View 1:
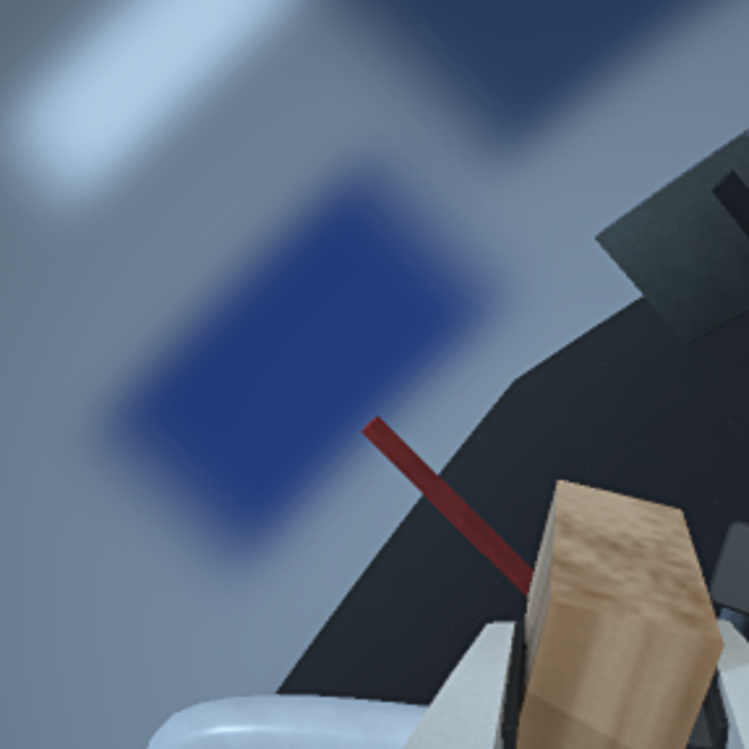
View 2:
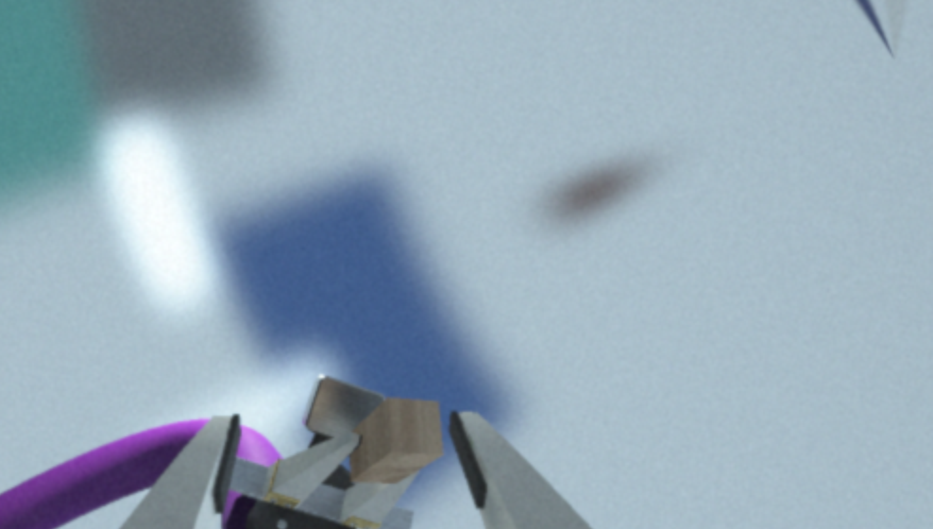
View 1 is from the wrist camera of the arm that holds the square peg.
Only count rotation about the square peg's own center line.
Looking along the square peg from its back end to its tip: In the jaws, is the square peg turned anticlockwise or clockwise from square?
clockwise
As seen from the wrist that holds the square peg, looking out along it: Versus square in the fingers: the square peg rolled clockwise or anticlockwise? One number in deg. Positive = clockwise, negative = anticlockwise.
15
